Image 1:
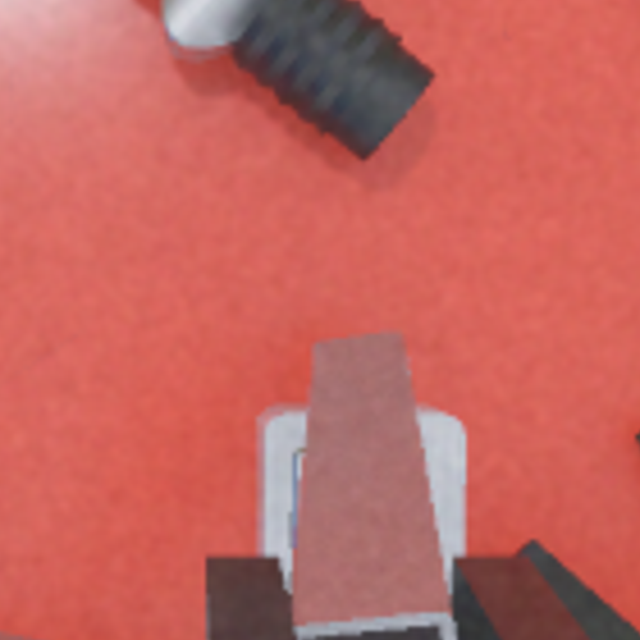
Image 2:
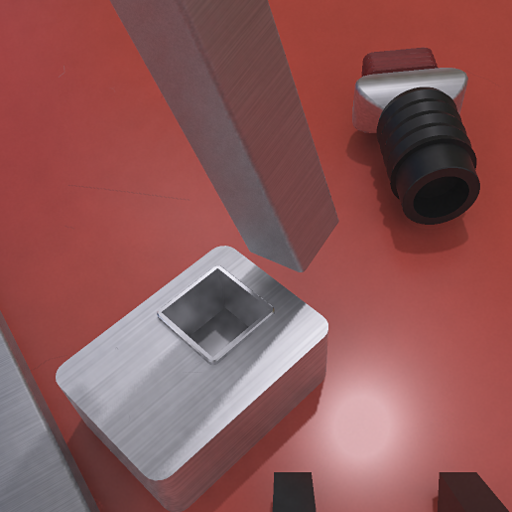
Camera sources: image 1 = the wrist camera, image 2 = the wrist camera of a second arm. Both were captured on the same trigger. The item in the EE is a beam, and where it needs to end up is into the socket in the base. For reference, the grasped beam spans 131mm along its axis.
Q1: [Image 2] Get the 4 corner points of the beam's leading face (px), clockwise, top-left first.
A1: [284, 198], [340, 218], [302, 274], [247, 250]
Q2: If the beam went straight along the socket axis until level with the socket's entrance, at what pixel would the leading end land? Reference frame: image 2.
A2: [293, 256]
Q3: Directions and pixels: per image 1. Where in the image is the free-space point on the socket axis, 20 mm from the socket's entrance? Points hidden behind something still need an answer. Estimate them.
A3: [358, 519]
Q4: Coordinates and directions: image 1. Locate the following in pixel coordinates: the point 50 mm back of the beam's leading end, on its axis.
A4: [367, 458]
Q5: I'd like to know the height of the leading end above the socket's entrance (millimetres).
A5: 9.6 mm
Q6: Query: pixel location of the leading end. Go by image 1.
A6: [364, 378]
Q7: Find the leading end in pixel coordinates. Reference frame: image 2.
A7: [293, 234]
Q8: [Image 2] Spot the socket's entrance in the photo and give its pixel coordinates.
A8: [215, 310]
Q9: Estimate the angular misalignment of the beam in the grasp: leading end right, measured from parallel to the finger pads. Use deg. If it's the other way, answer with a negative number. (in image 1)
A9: 7
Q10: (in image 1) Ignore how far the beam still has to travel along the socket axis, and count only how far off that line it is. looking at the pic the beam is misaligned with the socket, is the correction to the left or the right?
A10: to the left
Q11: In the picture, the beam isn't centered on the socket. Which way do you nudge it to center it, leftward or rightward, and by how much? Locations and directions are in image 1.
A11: Leftward, 2.7 mm
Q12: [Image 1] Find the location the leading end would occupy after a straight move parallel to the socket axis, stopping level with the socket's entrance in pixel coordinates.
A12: [358, 376]
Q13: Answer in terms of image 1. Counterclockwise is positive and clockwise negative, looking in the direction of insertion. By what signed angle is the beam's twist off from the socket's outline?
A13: +9°
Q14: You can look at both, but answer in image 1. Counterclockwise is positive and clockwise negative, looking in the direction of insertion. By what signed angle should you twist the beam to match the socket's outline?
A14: -9°
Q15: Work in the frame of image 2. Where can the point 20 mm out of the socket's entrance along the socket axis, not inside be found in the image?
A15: [205, 265]
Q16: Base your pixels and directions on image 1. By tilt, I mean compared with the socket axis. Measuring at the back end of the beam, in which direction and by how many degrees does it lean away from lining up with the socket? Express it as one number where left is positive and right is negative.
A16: +7°
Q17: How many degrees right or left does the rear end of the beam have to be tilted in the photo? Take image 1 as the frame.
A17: 7° right.
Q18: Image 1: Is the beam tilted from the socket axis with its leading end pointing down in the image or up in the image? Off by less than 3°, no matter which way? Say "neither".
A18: up
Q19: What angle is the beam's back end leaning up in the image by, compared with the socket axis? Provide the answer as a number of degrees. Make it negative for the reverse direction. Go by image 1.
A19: -13
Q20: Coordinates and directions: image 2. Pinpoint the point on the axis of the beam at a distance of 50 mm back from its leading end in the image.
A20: [232, 96]
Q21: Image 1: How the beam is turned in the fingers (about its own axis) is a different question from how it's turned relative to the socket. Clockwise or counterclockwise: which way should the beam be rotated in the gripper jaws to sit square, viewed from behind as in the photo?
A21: Clockwise
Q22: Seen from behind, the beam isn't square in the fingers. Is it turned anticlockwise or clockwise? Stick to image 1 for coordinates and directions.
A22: anticlockwise
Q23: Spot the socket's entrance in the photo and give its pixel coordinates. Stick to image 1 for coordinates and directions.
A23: [346, 503]
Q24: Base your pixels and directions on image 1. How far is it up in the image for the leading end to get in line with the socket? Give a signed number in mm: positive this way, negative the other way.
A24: -29.4
